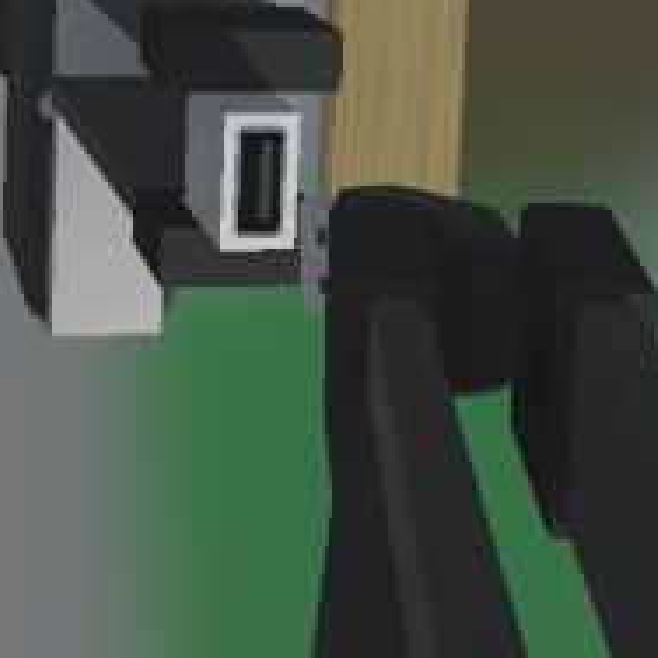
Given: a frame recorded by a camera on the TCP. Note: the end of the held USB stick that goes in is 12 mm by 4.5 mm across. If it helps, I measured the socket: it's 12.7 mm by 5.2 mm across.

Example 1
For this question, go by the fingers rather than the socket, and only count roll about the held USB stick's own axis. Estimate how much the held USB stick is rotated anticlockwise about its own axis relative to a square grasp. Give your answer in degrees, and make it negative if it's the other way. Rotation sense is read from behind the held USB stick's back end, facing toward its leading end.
2.6
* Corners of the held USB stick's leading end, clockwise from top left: (297, 199), (334, 195), (337, 303), (301, 307)
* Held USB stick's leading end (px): (317, 251)
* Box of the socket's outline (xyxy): [237, 130, 283, 233]
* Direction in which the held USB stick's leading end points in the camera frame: [-0.37, 0.00, 0.93]
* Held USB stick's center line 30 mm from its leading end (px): (458, 299)
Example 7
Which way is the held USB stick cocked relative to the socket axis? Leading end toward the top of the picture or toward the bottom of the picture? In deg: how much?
Down, 6.0°
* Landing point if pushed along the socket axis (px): (275, 206)
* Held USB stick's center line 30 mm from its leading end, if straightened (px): (399, 338)
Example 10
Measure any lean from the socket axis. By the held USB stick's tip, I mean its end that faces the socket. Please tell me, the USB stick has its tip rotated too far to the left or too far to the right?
Too far to the left.
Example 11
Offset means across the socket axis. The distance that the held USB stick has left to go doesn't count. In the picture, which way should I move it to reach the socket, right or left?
left
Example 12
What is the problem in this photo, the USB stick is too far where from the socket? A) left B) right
B
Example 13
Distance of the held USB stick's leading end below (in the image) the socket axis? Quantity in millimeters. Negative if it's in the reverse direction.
3.2
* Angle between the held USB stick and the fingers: 26.3°
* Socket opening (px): (260, 181)
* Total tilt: 13.2°
